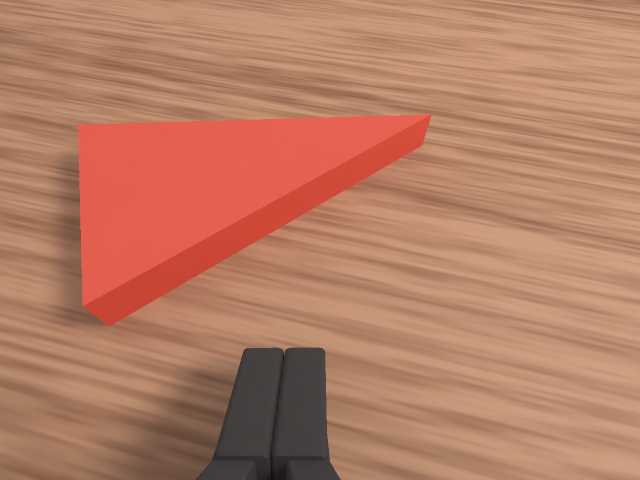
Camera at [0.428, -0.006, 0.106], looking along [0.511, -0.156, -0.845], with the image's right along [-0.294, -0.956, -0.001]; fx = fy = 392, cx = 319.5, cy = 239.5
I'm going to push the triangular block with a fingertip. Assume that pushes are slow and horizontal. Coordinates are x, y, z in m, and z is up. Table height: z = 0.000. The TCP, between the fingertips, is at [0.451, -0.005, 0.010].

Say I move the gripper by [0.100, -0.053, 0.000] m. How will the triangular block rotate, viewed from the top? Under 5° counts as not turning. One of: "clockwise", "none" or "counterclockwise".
counterclockwise
